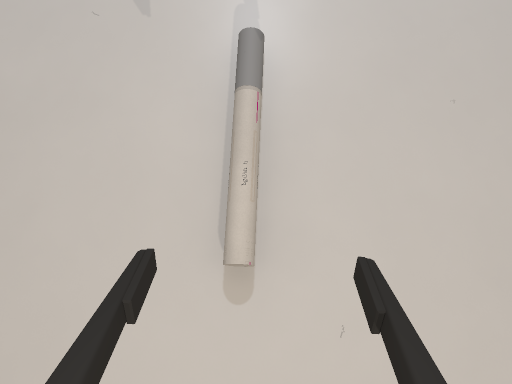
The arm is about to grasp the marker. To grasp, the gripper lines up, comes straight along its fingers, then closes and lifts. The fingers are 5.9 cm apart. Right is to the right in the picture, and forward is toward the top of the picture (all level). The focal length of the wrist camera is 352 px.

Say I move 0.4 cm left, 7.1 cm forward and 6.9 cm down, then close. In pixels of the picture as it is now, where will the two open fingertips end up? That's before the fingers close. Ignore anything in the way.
(193, 140) and (301, 144)

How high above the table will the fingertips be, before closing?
1.5 cm

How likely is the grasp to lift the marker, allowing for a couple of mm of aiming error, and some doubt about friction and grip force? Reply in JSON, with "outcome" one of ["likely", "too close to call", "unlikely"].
{"outcome": "unlikely"}
